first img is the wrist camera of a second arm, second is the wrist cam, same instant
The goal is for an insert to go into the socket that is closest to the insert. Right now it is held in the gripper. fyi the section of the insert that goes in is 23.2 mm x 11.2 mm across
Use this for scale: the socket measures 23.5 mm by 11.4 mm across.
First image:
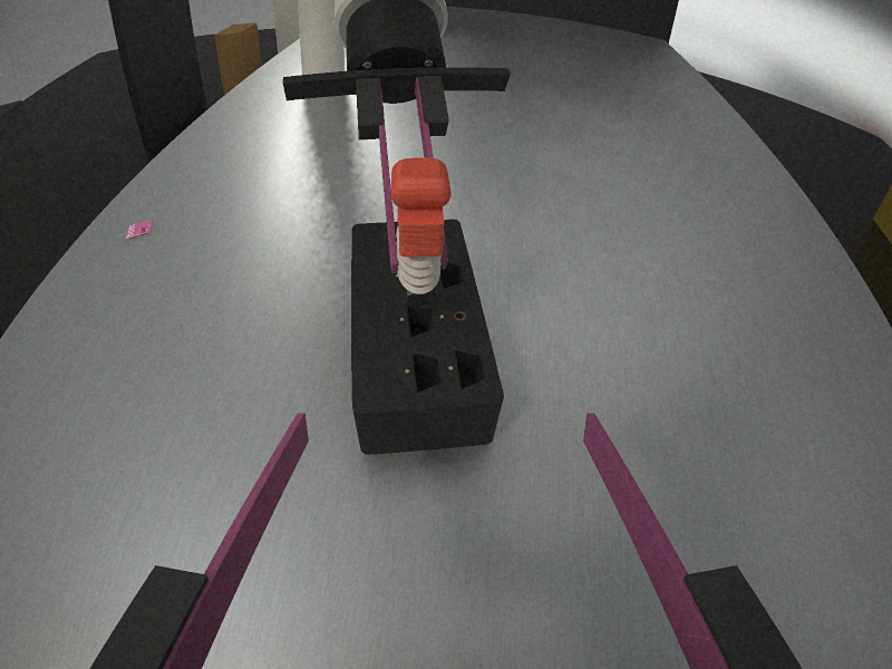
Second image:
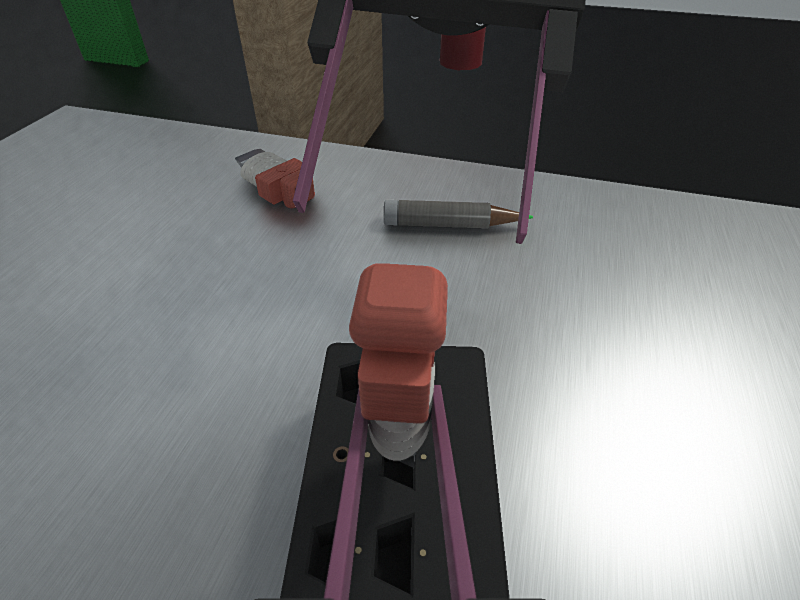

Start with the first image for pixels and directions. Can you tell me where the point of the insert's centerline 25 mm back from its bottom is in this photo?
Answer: (418, 257)

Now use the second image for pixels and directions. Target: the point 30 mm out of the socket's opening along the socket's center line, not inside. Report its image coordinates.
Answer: (397, 408)

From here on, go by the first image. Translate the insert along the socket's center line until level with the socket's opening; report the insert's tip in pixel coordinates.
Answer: (418, 315)

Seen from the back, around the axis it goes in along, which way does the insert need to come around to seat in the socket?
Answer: Counterclockwise

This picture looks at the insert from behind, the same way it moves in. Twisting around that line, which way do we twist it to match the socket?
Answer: Counterclockwise.

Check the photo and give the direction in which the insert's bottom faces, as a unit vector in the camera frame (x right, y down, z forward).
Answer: [-0.05, 0.66, 0.75]

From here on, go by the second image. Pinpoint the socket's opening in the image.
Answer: (397, 456)

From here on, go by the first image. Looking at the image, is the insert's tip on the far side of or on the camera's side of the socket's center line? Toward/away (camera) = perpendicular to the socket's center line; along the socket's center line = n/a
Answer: Far side

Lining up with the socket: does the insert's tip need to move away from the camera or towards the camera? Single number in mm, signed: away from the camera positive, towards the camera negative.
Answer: -2.1

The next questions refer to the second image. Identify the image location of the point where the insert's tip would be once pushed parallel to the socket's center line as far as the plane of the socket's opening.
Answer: (400, 462)

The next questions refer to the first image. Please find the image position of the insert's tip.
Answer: (418, 296)

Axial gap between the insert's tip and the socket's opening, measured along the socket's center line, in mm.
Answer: 13.6 mm

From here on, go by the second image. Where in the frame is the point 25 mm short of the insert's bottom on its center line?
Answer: (400, 398)

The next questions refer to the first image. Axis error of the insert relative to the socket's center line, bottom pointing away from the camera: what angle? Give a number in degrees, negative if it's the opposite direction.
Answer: 0

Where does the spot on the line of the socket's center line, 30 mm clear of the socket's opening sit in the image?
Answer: (421, 274)

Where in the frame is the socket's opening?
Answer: (420, 318)

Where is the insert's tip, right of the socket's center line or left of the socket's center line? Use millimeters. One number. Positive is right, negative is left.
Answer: -1.1

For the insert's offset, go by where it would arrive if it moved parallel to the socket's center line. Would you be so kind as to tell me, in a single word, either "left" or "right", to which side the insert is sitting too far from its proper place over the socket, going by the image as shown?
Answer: left

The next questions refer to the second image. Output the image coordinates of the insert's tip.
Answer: (400, 441)
